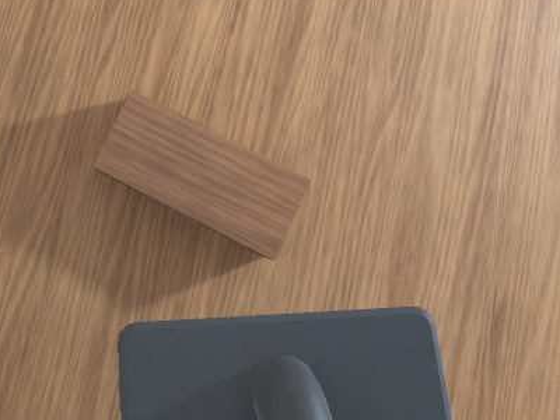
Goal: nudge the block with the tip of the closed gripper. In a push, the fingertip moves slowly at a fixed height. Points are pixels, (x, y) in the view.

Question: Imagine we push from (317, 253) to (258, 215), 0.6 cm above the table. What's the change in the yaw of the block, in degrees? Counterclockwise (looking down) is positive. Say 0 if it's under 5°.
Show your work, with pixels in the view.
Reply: In the view, it goes mostly left.
The center of mass is at (198, 174).
The push's line passes through the center of mass.
Pushing left, through the center of mass, slides it with almost no turn.
Answer: 0
